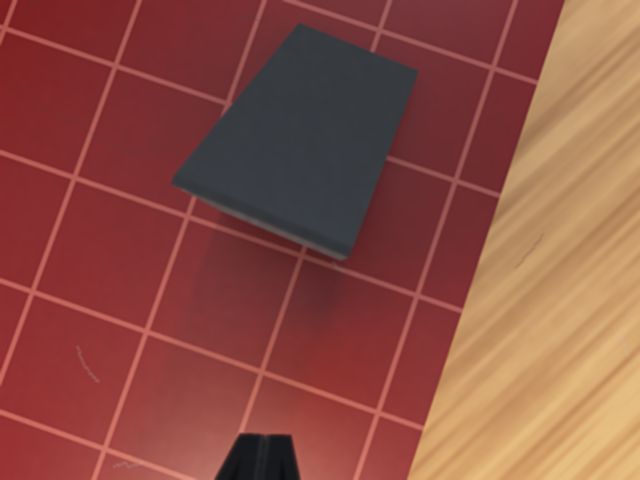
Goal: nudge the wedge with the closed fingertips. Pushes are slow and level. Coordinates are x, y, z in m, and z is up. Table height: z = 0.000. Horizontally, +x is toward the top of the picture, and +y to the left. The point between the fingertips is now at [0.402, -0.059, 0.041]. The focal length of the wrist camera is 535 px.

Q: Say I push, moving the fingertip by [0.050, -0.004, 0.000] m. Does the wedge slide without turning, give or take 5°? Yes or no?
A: Yes

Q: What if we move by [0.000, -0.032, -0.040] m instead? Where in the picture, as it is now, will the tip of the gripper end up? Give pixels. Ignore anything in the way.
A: [404, 409]

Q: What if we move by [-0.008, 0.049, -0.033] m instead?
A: [88, 449]

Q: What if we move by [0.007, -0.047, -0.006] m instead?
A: [502, 420]

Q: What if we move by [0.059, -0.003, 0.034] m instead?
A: [266, 105]

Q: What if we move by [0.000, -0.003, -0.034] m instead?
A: [293, 416]
